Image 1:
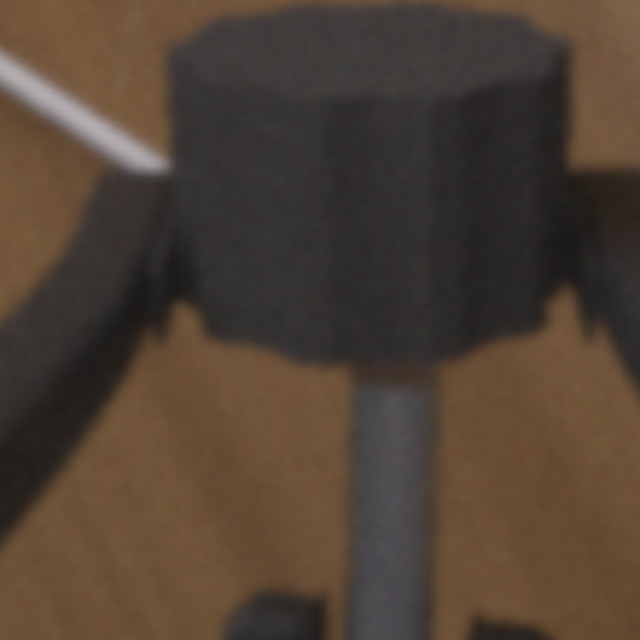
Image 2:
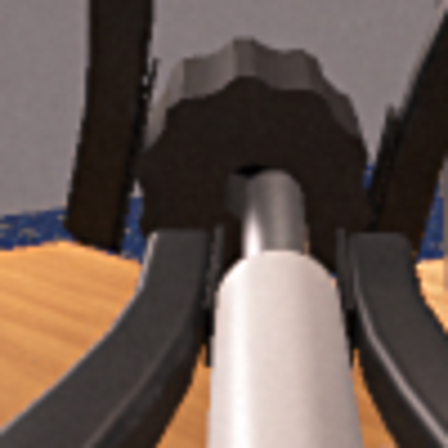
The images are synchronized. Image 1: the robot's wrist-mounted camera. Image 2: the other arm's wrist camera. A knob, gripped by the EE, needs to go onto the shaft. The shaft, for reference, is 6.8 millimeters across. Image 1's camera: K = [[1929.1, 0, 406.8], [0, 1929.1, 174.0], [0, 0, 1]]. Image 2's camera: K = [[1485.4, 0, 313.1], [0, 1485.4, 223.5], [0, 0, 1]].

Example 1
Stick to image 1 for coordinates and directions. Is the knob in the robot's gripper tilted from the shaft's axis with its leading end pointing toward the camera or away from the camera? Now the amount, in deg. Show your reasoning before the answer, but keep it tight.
If it were straight, the knob would be seen about 71° from end-on
It's seen about 68° from end-on
Its rear end leans 71 - 68 = 3° toward the camera, so its leading end points away from the camera
Answer: Away, 3°
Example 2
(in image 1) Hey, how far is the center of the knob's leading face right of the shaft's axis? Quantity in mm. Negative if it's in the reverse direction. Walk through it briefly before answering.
Leading end at (372, 290), shaft at (396, 372)
Gap along the axis ≈ 5.8 mm
Pushed straight on, it lands at (370, 366)
Its miss has a component of 25.9 px left
Scale that way ≈ 13.75 px/mm
Offset = 25.9 / 13.75 = 1.9 mm
Answer: -1.9
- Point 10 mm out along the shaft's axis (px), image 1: (399, 240)
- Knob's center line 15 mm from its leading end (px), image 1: (370, 90)
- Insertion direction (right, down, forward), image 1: [-0.03, 0.97, 0.26]
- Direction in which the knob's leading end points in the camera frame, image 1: [0.00, 0.95, 0.31]
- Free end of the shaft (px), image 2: (272, 200)
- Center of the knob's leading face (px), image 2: (253, 193)
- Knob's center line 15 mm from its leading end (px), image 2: (251, 152)
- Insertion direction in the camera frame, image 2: [0.04, 0.30, -0.95]
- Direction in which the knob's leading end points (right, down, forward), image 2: [0.06, 0.36, -0.93]
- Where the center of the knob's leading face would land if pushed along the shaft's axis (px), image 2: (253, 207)
